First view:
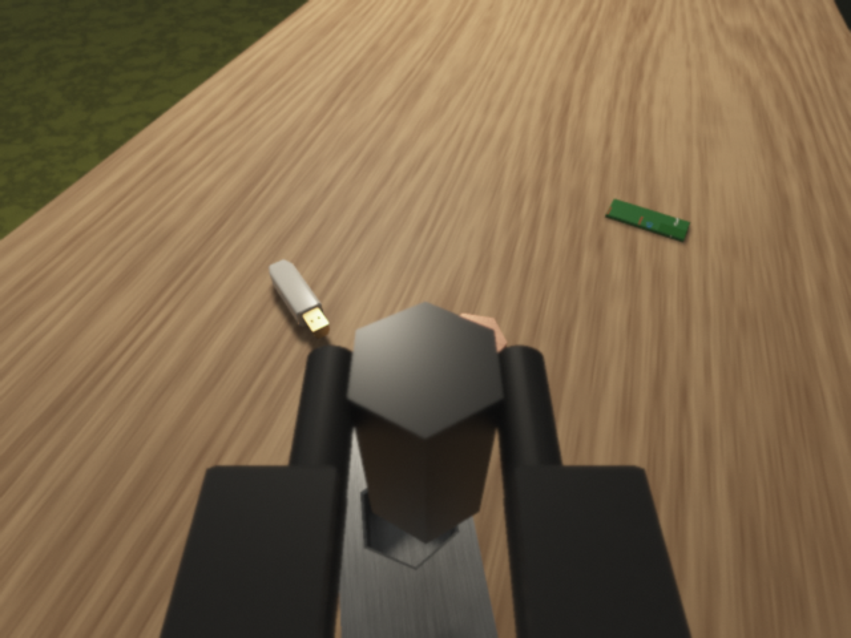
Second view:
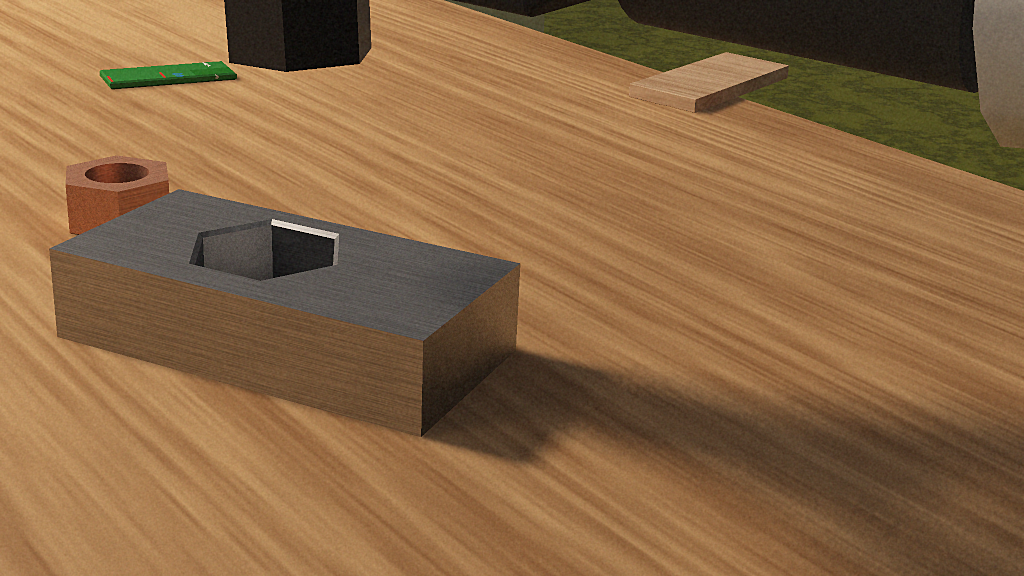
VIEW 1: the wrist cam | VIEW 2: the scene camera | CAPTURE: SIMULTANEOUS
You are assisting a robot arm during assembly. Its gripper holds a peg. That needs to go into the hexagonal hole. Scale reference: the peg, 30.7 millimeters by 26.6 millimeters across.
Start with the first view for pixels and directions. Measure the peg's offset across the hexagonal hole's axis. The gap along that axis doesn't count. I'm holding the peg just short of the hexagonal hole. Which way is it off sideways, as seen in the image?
Right.
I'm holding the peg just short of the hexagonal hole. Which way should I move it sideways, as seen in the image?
Left.
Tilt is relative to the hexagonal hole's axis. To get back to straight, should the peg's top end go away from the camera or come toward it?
Toward
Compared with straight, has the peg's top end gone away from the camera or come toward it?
Away
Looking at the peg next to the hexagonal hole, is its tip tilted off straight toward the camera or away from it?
Its tip is tilted off toward the camera.
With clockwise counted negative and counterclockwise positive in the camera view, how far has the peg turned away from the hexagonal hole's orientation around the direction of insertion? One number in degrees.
-9°
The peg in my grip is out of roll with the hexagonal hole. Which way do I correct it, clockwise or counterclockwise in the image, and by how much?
Counterclockwise, by 9°.
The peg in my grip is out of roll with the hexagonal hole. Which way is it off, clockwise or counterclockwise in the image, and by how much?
Clockwise, by 9°.
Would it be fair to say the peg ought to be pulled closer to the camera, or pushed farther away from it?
pushed
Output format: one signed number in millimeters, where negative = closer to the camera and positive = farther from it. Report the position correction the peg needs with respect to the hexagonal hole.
6
